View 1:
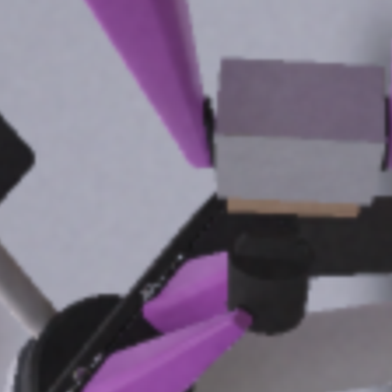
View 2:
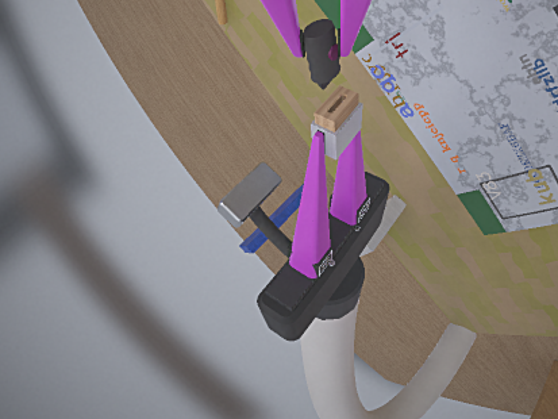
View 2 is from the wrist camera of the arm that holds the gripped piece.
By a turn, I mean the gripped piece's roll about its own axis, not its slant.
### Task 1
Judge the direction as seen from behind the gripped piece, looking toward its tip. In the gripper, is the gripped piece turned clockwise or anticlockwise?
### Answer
clockwise
